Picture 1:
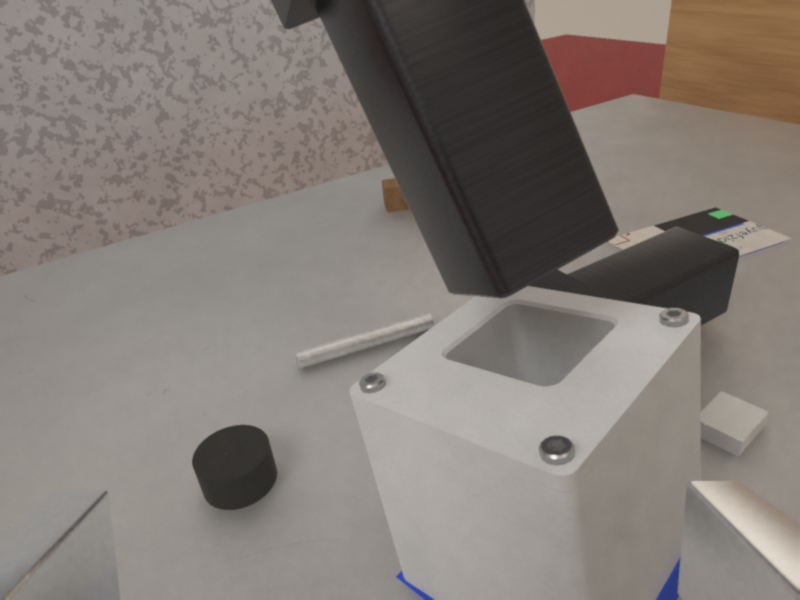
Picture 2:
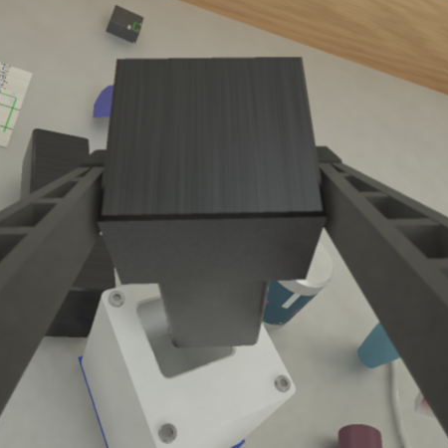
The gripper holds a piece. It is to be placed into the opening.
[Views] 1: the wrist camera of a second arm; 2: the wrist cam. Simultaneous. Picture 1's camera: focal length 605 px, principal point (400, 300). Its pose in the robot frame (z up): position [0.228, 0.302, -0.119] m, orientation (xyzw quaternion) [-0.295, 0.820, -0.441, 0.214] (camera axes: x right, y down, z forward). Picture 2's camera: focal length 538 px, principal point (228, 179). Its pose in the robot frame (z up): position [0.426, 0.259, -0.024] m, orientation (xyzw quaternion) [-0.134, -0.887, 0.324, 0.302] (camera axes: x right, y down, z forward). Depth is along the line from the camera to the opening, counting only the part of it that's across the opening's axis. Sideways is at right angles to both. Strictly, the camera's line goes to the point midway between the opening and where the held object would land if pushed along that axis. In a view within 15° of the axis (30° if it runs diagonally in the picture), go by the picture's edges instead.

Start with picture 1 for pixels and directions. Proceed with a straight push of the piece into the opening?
Not yet. Tilt the piece's tail end 15.6 degrees right and 11.9 degrees toward the camera, pivoting on its tip. Turn it 23.8 degrees counterclockwise, as seen from its tail end. Move the piece 3 mm left and 5 mm away from the camera. Then push it straight in.
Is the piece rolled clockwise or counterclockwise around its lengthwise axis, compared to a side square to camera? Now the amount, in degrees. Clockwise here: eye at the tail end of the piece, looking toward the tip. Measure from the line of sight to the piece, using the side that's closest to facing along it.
26.0 degrees counterclockwise
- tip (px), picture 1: (529, 267)
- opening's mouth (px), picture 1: (528, 337)
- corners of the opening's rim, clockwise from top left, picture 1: (440, 354), (511, 299), (618, 319), (551, 386)
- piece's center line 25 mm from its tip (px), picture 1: (487, 173)
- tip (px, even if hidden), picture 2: (214, 305)
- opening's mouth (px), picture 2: (185, 328)
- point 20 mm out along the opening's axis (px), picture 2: (198, 306)
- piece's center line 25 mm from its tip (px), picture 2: (213, 280)
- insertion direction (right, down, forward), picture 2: [-0.32, 0.64, 0.70]
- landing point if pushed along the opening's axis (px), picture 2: (198, 330)
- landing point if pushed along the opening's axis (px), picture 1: (539, 346)
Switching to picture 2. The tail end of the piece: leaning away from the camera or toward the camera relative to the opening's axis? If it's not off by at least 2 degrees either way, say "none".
toward
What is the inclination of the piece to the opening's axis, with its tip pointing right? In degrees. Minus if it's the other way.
11.7
